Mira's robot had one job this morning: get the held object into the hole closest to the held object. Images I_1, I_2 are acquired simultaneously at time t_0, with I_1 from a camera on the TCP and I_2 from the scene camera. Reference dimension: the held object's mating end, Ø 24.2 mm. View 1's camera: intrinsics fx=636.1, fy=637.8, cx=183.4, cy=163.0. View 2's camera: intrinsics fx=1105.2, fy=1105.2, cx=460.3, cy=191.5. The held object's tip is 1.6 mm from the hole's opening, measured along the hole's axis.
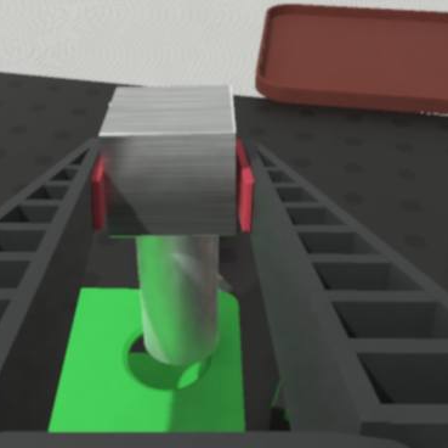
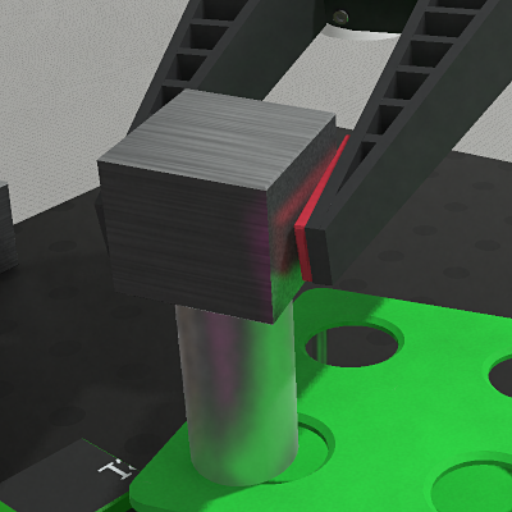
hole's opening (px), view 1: x=167, y=353
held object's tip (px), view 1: x=181, y=337
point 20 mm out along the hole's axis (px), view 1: x=165, y=308
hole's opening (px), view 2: x=272, y=445
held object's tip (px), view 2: x=245, y=448
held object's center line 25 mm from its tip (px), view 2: x=238, y=360
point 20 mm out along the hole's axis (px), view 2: x=270, y=371
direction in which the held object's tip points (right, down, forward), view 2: [-0.04, 0.87, 0.49]
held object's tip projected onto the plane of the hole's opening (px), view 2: x=245, y=454
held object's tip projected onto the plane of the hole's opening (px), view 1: x=181, y=341

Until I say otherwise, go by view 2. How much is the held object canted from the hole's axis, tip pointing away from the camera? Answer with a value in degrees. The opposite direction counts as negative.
+7

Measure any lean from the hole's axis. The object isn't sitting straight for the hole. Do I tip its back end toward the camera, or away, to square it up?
Away

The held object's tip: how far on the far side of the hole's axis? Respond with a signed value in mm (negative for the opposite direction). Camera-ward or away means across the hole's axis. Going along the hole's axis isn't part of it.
-2

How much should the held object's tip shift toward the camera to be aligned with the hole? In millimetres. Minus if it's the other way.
-2

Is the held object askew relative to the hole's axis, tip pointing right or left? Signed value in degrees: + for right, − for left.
+1
